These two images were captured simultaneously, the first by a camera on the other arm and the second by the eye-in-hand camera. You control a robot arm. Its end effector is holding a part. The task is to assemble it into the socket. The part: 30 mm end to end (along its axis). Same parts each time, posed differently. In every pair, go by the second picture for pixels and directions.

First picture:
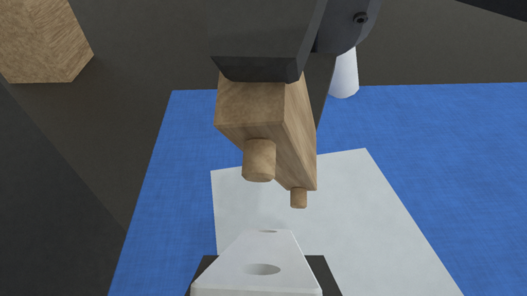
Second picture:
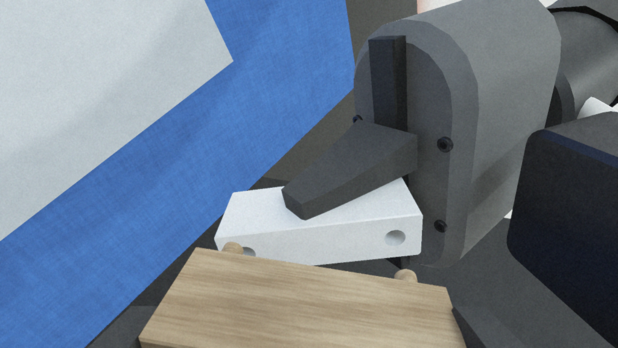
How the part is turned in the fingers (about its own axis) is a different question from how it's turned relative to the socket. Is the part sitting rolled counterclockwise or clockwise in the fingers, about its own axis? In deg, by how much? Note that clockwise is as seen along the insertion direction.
Clockwise, 5.2°
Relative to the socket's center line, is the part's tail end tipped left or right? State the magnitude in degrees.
Left, 7.0°
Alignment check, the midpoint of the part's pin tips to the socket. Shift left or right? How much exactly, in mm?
Right, 0.4 mm
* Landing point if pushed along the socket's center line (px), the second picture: (317,234)

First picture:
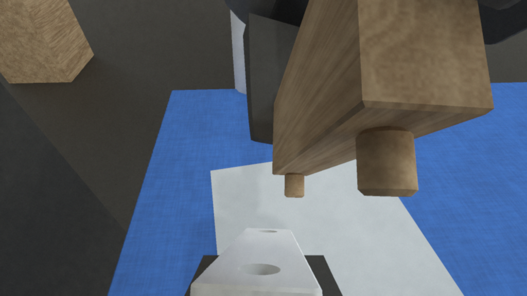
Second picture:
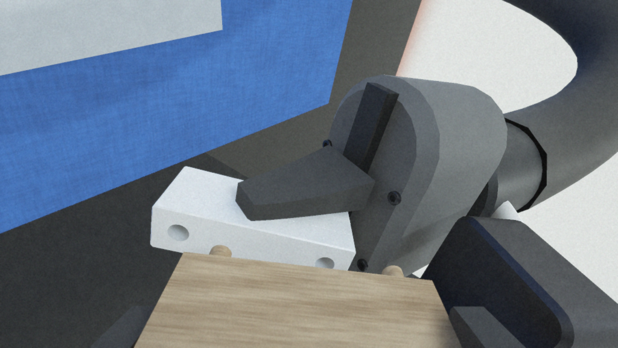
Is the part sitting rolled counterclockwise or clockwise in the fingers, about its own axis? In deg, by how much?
Clockwise, 8.8°
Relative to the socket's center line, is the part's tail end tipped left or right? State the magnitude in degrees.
0.0°
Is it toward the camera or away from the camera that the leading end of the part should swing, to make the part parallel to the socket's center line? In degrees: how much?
0.0°
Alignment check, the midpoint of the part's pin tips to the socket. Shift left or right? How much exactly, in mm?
Left, 15.7 mm
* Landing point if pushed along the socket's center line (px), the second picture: (308,234)
